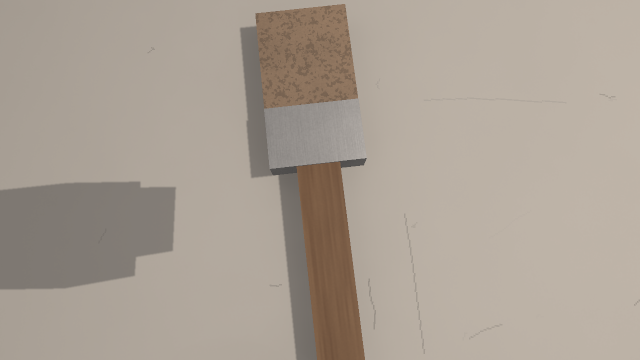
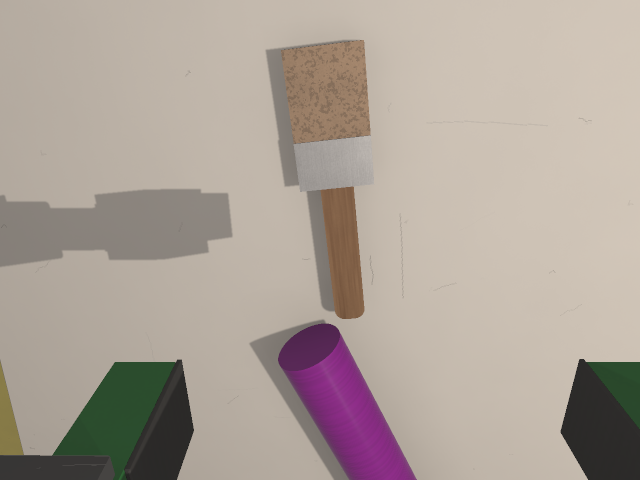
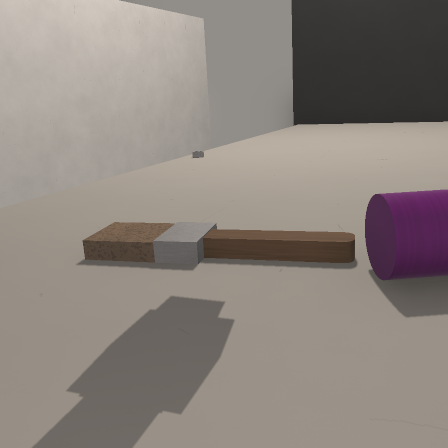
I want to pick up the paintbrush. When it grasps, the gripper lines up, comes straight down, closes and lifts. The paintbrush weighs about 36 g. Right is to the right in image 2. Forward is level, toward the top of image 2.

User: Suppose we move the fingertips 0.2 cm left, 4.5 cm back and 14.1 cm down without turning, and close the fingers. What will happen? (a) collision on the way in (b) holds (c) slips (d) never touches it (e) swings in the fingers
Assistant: d

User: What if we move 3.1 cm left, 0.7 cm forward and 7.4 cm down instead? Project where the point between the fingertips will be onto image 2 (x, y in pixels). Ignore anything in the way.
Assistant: (277, 241)

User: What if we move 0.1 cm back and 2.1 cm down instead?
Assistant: (369, 345)
